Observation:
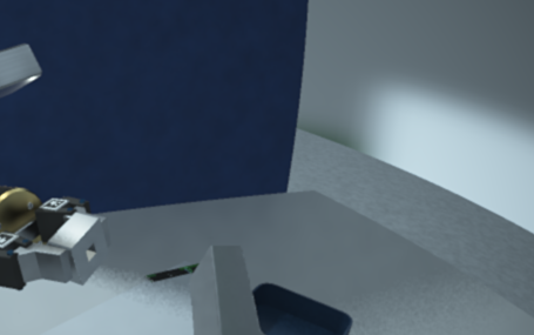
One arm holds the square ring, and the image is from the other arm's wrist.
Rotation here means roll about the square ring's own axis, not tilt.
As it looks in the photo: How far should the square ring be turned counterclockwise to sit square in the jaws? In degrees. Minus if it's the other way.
-12

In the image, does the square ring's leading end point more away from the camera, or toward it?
toward

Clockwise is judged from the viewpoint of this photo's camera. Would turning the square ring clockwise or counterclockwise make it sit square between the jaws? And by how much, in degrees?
12° clockwise

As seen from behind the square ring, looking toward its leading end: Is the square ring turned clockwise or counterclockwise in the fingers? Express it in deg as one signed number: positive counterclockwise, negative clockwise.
-12
